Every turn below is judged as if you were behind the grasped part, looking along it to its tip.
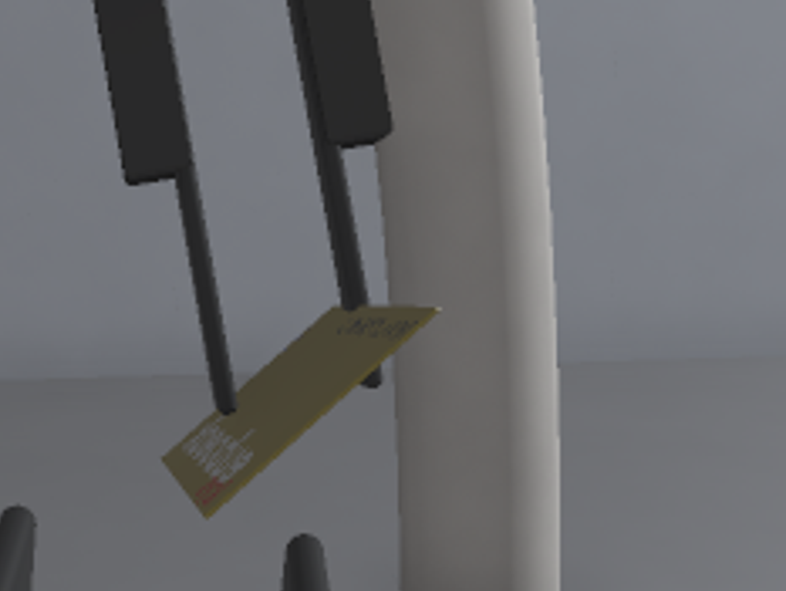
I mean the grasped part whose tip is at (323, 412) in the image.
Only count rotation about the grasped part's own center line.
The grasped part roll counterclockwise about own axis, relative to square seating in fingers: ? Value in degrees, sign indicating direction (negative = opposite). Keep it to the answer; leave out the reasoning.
-31
